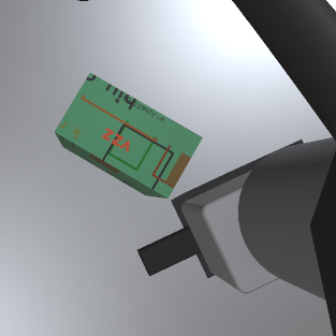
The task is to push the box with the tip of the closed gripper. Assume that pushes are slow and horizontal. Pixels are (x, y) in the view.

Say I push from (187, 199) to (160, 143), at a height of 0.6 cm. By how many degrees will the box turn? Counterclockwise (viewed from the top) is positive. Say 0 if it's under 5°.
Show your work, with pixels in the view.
In the view, it goes mostly up.
The center of mass is at (121, 143). Projected to the push's height, it's at (117, 148).
The push's line passes right of the center of mass.
Pushing up, right of the center of mass, turns it counterclockwise.
Answer: 23
